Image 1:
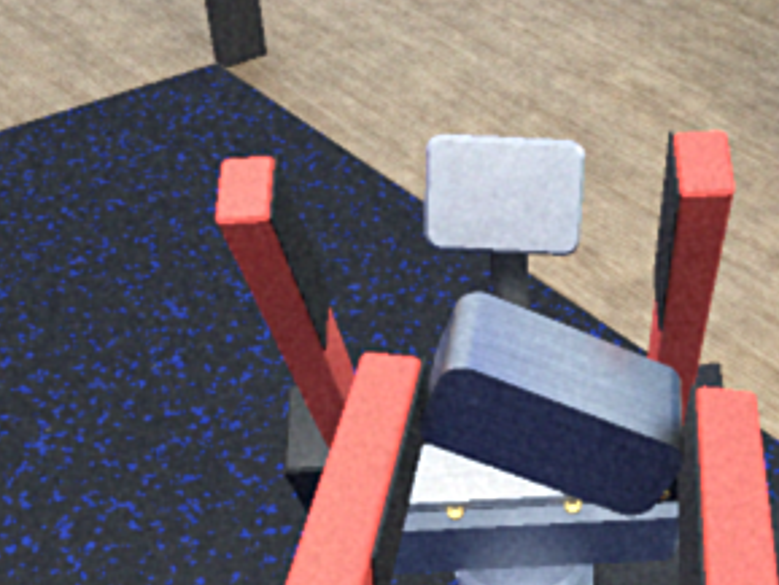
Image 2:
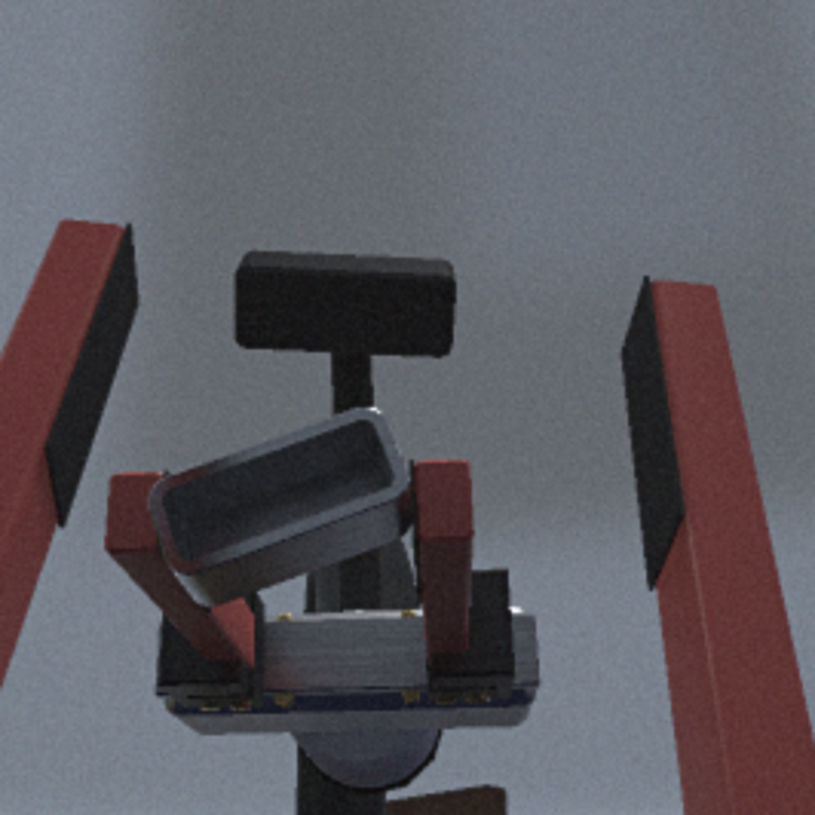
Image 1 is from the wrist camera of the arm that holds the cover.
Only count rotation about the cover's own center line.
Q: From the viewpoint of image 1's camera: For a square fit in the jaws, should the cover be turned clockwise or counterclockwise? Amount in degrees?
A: Counterclockwise, 19 degrees
